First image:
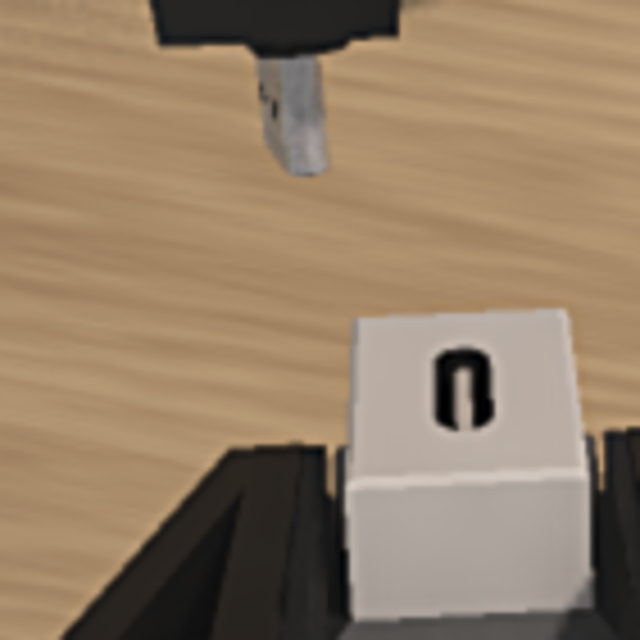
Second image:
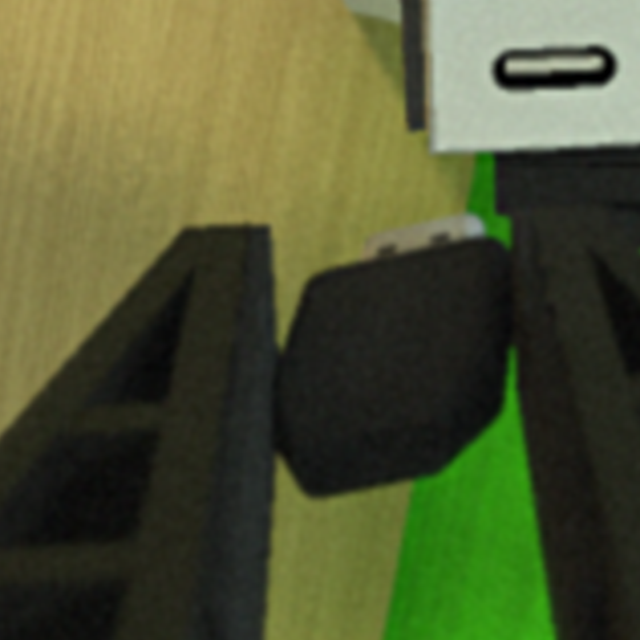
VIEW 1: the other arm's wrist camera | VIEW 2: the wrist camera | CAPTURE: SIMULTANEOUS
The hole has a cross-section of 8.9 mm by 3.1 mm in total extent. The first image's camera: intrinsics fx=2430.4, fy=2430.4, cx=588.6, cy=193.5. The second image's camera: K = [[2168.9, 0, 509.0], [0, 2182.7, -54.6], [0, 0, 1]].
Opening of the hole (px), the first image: [463, 387]
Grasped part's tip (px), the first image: [297, 158]
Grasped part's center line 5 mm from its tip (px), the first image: [288, 68]
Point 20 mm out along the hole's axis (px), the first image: [447, 26]
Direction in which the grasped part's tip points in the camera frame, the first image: [0.06, 0.95, 0.29]
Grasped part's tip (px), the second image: [423, 239]
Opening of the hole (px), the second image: [554, 68]
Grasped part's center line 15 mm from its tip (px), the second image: [397, 347]
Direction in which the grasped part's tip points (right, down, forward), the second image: [0.07, -0.30, 0.95]
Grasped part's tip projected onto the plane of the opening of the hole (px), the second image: [419, 188]
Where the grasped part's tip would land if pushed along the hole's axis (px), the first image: [308, 309]

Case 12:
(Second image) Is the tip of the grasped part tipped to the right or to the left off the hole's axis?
Right

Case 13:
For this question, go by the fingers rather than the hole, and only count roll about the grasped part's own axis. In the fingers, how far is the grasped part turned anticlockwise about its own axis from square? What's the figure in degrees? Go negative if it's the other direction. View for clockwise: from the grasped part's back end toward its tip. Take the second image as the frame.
+14

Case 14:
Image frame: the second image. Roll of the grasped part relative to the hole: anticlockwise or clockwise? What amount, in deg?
Anticlockwise, 14°

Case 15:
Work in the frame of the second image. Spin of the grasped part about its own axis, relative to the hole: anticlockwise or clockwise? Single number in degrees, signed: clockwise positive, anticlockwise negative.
-14

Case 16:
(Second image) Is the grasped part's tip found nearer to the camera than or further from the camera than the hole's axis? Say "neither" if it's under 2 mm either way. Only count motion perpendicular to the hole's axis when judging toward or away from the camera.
Further

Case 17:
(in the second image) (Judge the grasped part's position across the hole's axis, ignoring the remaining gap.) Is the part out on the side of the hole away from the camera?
Yes
